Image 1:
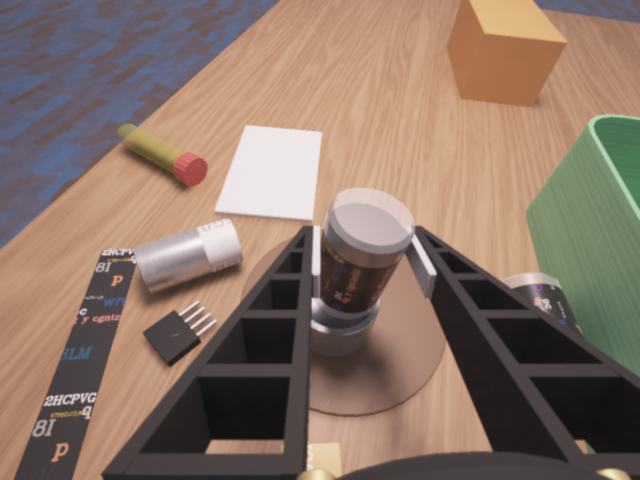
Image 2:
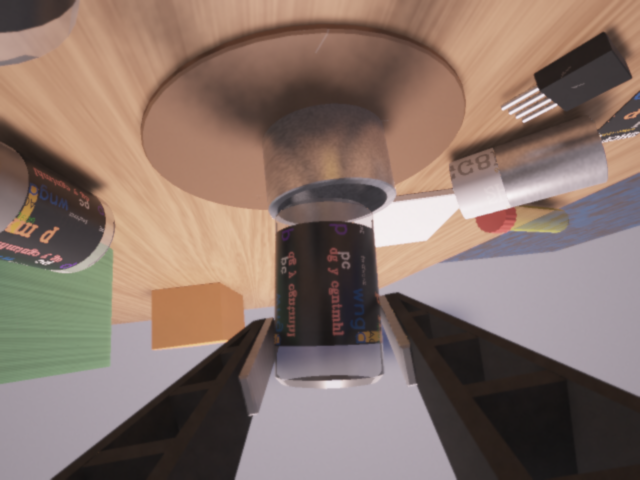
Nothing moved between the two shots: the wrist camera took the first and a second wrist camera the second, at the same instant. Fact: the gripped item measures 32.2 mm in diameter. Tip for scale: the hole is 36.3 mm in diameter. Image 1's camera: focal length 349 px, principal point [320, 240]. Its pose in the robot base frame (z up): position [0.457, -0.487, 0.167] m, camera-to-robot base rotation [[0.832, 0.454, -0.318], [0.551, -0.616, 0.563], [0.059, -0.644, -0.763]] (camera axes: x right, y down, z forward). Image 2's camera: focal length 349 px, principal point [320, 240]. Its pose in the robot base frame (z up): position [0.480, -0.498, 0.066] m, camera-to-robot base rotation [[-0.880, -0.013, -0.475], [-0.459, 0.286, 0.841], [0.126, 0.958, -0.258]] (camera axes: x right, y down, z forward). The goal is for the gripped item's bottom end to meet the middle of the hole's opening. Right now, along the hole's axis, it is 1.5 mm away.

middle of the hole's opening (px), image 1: [336, 293]
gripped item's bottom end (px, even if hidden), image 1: [343, 290]
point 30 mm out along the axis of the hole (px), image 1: [343, 254]
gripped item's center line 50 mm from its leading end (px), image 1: [372, 217]
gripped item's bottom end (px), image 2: [324, 213]
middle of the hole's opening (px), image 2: [332, 207]
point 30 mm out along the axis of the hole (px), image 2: [345, 298]
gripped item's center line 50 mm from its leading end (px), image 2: [329, 374]
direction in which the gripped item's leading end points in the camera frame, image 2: [-0.03, -0.97, 0.26]
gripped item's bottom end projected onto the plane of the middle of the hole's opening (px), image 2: [323, 209]
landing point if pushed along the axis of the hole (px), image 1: [343, 291]

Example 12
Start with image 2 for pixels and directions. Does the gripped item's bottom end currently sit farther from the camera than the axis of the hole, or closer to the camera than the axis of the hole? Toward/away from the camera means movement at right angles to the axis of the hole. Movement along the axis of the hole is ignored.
farther

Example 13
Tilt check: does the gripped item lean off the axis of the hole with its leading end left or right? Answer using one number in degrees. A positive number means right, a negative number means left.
+6

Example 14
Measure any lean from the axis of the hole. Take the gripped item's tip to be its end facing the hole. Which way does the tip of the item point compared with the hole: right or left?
Right
